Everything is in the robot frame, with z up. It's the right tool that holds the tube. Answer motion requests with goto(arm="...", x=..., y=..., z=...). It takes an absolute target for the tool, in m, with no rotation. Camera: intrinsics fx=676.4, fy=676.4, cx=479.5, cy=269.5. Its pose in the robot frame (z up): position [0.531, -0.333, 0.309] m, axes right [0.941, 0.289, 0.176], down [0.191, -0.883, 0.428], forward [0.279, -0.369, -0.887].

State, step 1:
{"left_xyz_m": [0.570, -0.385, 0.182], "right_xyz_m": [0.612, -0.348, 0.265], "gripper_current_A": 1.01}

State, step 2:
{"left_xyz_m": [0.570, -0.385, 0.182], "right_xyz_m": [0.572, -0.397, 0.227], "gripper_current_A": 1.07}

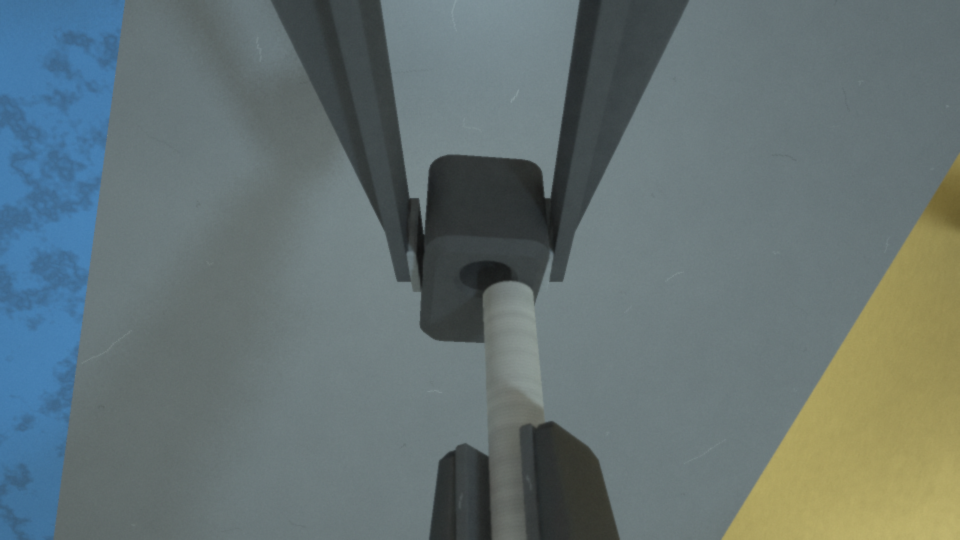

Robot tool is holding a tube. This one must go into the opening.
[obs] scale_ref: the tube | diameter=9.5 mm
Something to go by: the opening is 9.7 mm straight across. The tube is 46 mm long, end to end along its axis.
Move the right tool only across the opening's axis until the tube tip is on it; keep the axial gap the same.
goto(arm="right", x=0.566, y=-0.394, z=0.229)
